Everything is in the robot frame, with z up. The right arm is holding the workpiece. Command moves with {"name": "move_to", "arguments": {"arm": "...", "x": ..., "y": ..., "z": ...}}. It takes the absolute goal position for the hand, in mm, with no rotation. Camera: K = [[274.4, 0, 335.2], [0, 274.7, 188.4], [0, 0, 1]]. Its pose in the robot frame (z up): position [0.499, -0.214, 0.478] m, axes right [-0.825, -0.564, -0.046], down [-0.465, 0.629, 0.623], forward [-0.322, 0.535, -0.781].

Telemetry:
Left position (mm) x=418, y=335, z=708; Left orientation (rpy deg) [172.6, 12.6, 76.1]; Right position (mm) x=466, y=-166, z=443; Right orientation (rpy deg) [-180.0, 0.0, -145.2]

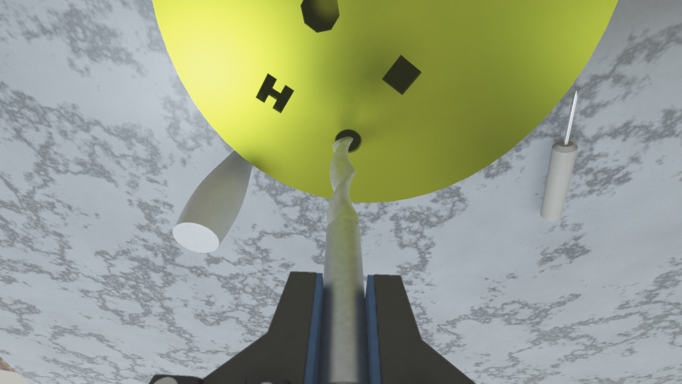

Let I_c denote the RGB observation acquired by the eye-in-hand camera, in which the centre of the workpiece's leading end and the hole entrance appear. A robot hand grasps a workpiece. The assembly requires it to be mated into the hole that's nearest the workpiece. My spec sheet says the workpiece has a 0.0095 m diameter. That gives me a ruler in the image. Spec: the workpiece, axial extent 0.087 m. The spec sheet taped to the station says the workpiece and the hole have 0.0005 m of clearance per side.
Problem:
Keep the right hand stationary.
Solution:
{"name": "move_to", "arguments": {"arm": "right", "x": 466, "y": -166, "z": 443}}
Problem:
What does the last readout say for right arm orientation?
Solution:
[-180.0, 0.0, -145.2]
